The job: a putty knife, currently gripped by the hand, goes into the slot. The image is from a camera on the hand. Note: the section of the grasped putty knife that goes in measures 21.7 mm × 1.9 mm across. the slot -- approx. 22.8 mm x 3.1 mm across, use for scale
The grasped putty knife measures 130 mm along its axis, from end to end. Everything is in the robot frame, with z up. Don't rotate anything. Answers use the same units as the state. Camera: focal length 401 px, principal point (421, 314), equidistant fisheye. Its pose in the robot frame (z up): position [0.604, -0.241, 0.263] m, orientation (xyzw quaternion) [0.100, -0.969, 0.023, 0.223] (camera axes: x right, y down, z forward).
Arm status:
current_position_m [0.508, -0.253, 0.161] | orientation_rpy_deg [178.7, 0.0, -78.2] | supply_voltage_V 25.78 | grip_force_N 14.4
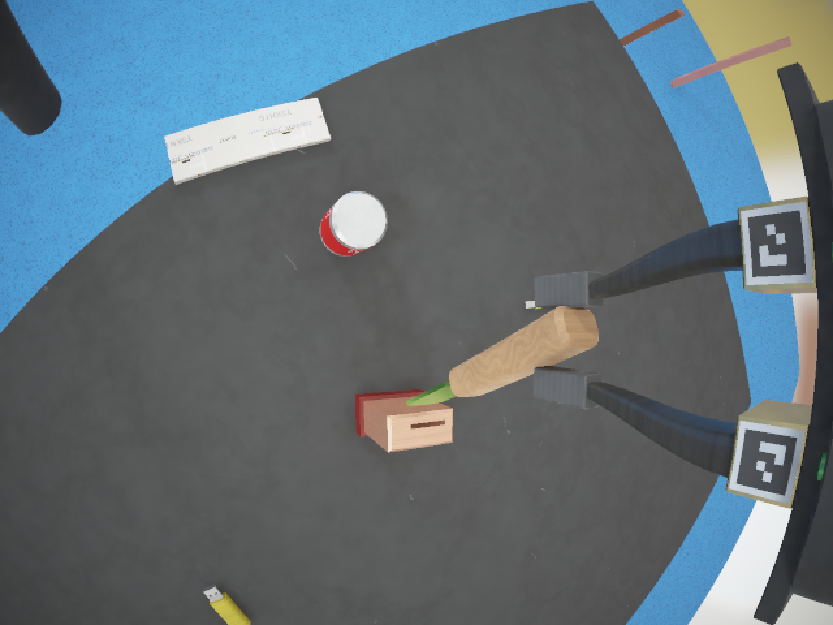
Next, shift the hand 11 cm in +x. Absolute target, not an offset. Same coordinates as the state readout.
[0.618, -0.253, 0.161]

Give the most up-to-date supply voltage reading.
25.78 V
